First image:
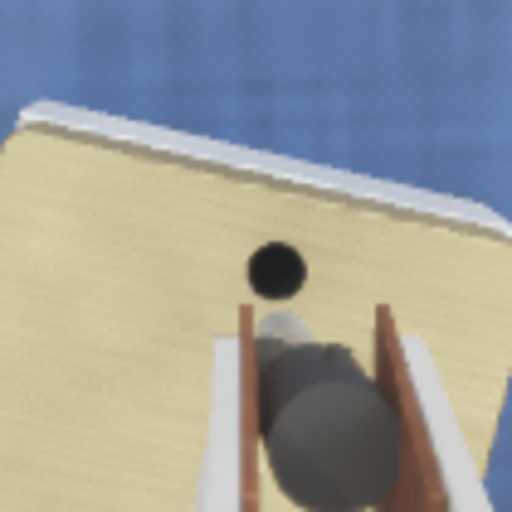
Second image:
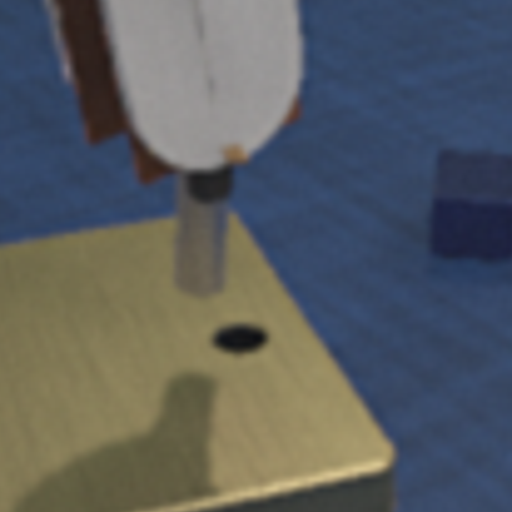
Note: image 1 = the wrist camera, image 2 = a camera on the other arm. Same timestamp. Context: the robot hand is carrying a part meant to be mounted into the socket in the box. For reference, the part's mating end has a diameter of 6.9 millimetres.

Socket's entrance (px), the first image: (276, 272)
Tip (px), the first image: (281, 337)
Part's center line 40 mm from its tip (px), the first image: (325, 427)
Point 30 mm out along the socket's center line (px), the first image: (290, 326)
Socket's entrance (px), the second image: (240, 338)
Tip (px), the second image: (199, 284)
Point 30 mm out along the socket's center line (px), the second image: (235, 142)
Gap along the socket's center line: 0.011 m
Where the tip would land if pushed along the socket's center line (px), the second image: (202, 351)
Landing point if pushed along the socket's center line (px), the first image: (277, 317)

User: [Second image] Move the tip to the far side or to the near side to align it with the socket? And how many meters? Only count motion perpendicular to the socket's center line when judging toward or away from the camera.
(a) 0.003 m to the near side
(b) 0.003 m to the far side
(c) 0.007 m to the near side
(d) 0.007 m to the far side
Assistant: b
